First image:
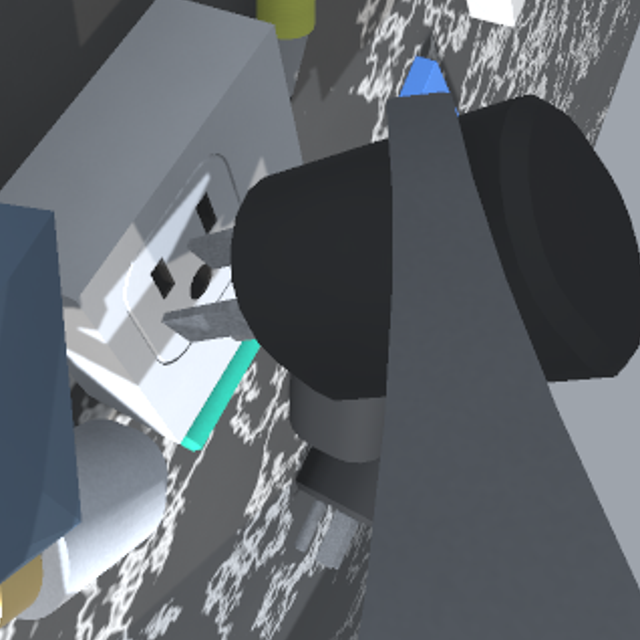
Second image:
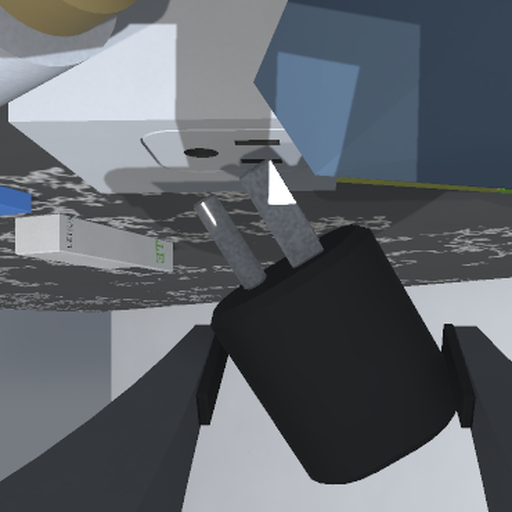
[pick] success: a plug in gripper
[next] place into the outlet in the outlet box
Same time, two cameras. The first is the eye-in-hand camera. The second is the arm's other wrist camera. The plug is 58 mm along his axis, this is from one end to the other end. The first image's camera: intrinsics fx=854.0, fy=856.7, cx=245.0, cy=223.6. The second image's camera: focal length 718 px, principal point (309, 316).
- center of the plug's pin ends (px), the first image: (210, 307)
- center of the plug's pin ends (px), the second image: (230, 181)
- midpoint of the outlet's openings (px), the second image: (232, 152)
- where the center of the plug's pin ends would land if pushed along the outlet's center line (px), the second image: (230, 144)
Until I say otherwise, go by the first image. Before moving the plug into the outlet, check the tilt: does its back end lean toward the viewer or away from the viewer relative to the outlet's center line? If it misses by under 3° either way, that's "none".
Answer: toward
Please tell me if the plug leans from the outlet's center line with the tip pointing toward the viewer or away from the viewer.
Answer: away
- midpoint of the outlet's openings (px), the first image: (193, 263)
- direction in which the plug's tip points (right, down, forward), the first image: [-0.74, 0.20, 0.64]
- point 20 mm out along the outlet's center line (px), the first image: (303, 310)
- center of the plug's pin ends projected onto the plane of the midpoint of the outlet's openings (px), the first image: (173, 291)
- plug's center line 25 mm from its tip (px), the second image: (301, 297)
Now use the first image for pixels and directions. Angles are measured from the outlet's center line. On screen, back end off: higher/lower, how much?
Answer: Higher, 25.2°
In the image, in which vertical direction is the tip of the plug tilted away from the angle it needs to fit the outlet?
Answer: Down
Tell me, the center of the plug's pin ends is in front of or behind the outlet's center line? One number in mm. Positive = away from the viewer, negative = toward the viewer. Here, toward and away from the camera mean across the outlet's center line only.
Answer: -2.2
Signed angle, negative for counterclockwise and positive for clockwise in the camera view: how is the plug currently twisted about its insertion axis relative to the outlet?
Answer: -2.4°
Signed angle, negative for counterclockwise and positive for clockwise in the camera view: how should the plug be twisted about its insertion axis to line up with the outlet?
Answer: 2.4°
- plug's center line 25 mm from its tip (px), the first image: (344, 281)
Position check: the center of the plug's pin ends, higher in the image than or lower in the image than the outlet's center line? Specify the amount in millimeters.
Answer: 5.2 mm lower
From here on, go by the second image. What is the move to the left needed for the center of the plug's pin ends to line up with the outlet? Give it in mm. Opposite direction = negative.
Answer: -0.4
